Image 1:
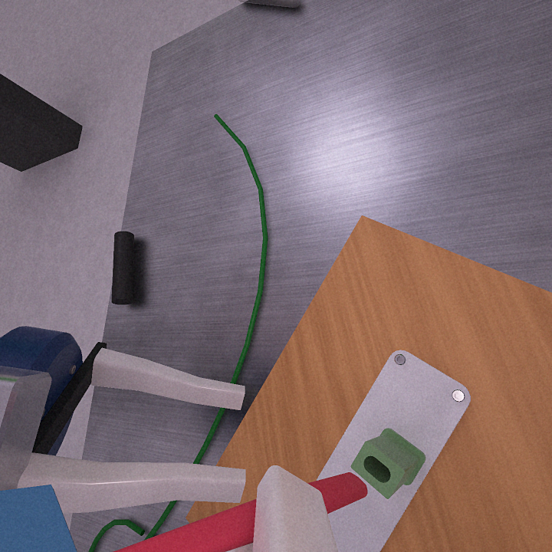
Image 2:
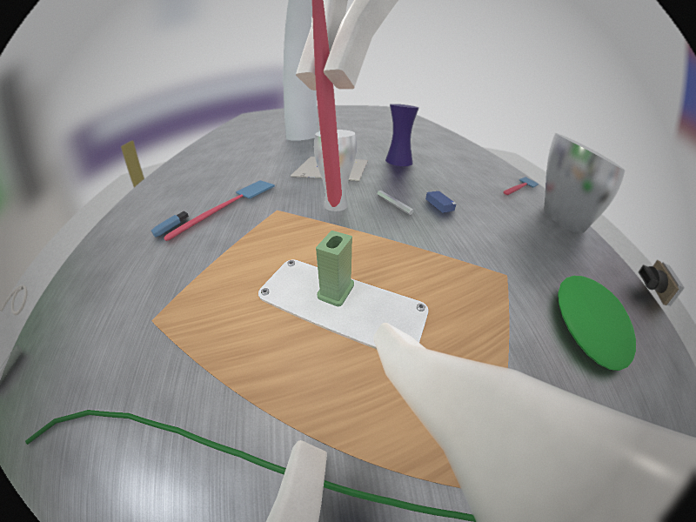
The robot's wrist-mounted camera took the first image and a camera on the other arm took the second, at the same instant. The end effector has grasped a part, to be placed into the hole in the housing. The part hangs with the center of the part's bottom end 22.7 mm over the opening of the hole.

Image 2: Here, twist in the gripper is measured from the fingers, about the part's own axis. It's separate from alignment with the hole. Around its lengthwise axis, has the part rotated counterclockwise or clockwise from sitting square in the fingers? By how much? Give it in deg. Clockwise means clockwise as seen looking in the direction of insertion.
2° clockwise
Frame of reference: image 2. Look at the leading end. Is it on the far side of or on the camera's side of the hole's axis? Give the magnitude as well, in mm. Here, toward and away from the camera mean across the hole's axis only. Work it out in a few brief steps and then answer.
Image 2: leading end at [335, 204], hole at [334, 241]
Image 1: leading end at [359, 483], hole at [376, 469]
Let g be the gap along the axis, d the offset away from image 2's camera, and s the offset to the right in image 2
s ≈ 1.0 mm
In image 2 it looks 18.2 mm out along the axis: 0.8 g + 0.6 d = 18.2
In image 1 it looks 7.8 mm out along the axis: 0.32 g - 0.72 d + 0.61 s = 7.8
Solving: g = 22.7 mm, d = 0.1 mm
Final answer: 0.1 mm to the far side
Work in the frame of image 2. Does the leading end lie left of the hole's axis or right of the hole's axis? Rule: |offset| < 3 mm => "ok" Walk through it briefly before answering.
Leading end at [335, 204], hole at [334, 241]
Gap along the axis ≈ 22.7 mm
Pushed straight in, it lands at [336, 241]
Its miss has a component of 1.8 px right
Scale that way ≈ 1.88 px/mm
Offset = 1.8 / 1.88 = 1.0 mm
Final answer: ok
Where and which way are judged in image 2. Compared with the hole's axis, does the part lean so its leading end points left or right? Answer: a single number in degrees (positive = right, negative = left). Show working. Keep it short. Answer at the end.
Leading end at [335, 204]
50 mm back along its center line: [325, 99]
If it were straight, that would be at [334, 98]
The difference has a component of 8.6 px left
At about 2.53 px/mm, that's 8.6 / 2.53 = 3.4 mm
Its rear end leans asin(3.4 / 50) = 4° that way, so its leading end points right
Final answer: 4
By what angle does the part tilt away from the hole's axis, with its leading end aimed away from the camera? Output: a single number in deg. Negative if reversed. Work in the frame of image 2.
3
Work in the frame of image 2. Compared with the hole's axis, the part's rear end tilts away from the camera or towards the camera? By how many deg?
3° towards
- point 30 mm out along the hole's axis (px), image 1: [353, 484]
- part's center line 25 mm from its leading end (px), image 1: [331, 493]
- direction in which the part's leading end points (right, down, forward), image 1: [0.52, 0.32, 0.79]
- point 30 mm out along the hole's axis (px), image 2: [333, 190]
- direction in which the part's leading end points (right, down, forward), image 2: [0.05, 0.72, 0.69]
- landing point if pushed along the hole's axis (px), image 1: [376, 471]
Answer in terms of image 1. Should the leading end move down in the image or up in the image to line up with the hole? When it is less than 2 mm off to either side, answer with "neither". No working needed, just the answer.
neither
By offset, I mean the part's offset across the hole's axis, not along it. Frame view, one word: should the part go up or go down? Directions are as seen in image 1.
up
